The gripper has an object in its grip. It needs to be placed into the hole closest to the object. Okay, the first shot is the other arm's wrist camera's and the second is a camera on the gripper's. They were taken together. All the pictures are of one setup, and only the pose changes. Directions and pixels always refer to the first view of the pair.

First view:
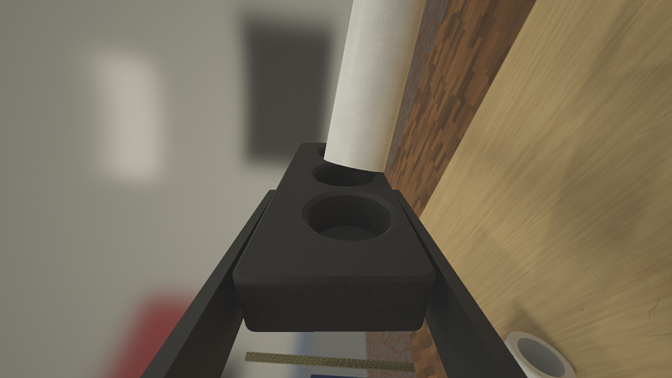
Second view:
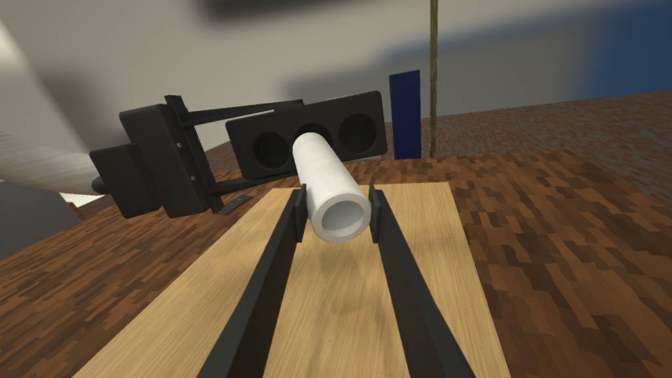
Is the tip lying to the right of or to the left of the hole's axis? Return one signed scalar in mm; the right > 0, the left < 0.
5.2
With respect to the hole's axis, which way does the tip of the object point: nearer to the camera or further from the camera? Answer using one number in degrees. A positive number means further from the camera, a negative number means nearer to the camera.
-14.0
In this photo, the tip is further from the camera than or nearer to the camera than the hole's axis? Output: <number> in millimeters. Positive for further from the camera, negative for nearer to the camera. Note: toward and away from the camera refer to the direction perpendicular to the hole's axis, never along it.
-3.1
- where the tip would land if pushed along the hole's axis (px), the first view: (353, 174)

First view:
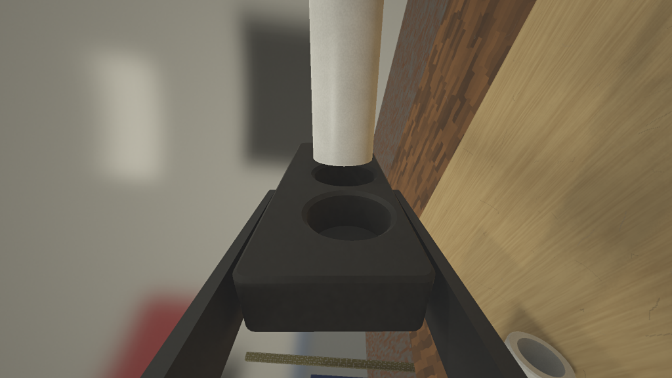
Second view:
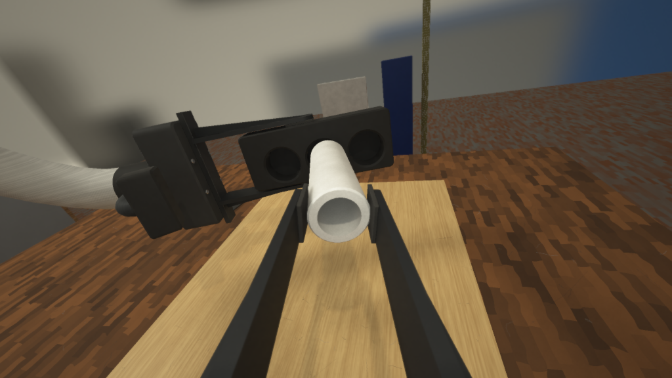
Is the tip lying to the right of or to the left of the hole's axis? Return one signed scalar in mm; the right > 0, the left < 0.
-1.3
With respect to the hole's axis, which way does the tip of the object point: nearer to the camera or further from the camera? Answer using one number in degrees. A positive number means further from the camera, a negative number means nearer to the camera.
-2.8
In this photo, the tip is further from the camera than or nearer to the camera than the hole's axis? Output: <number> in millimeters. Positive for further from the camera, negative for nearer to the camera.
4.0
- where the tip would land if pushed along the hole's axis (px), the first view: (342, 169)

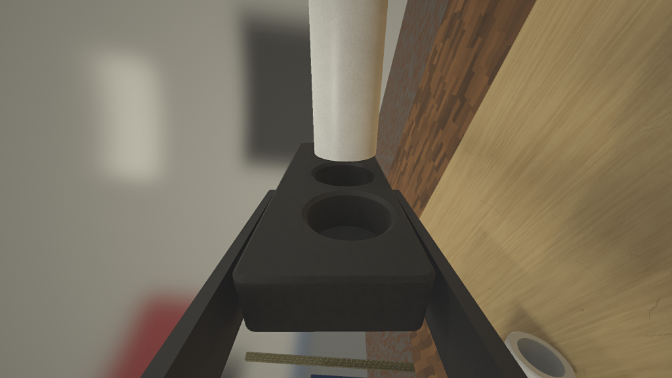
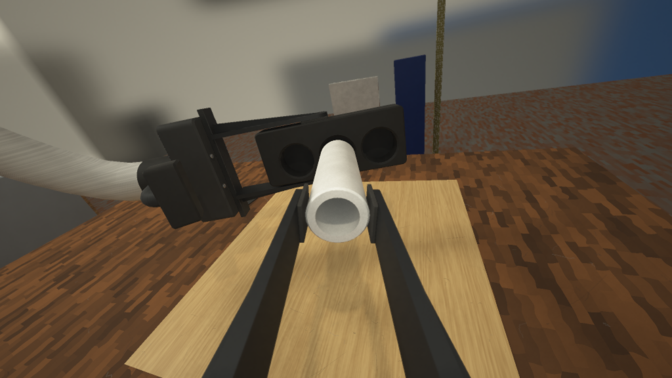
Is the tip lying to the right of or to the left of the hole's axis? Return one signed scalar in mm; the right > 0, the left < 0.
0.0
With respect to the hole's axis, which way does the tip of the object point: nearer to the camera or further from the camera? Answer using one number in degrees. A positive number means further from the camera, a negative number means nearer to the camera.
0.0
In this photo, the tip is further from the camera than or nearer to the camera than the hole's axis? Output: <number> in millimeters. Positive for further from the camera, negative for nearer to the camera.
0.0
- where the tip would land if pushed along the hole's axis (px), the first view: (344, 172)
